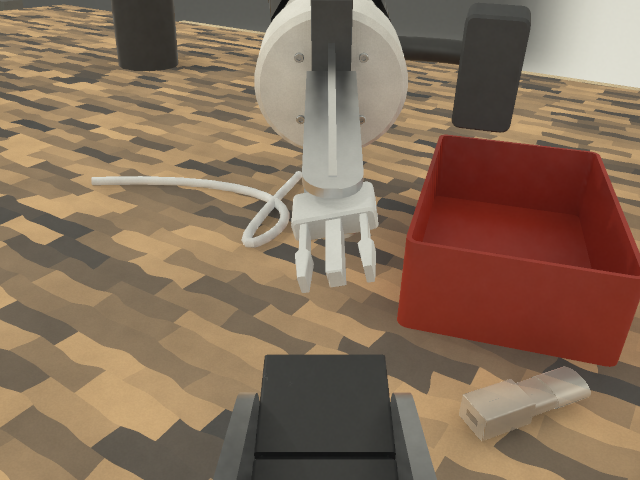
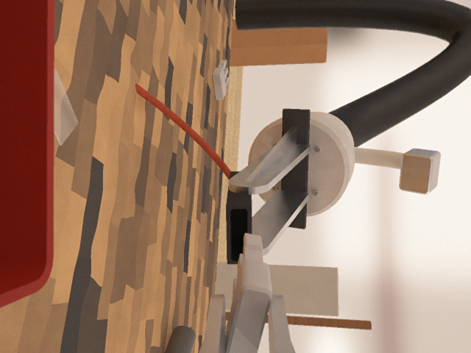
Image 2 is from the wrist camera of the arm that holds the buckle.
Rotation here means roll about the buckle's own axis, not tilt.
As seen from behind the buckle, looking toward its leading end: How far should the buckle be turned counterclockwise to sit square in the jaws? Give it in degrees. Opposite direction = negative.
12
